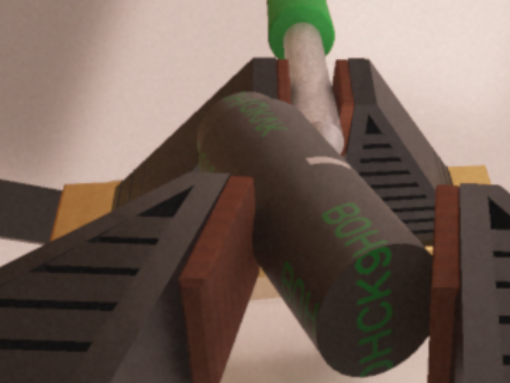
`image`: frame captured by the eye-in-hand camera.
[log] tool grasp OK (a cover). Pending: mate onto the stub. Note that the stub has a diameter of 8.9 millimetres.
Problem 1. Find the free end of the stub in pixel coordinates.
(318, 149)
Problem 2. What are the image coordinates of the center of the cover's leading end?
(242, 134)
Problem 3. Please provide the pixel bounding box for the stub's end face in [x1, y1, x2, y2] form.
[303, 136, 333, 163]
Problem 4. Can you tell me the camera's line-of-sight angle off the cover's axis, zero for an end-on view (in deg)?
24.2
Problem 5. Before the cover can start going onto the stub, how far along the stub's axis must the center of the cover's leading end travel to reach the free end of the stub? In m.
0.010 m
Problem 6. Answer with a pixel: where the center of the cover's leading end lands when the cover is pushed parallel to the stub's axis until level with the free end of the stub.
(244, 106)
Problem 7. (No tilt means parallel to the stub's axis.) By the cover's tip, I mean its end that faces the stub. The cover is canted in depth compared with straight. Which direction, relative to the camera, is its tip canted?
Away from the camera
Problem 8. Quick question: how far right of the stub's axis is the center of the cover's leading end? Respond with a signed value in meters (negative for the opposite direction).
-0.011
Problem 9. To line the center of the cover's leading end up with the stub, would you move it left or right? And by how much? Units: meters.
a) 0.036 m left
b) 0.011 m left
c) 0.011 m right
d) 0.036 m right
c
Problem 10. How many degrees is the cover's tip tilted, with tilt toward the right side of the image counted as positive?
-16.2°
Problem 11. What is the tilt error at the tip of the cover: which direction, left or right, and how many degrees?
Left, 16.2°
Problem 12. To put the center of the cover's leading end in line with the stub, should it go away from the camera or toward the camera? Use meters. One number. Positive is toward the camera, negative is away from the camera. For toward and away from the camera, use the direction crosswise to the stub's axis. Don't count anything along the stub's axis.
-0.009
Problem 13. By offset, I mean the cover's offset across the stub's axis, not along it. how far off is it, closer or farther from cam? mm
closer, 9 mm
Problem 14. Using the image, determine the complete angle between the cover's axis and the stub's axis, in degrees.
17.3
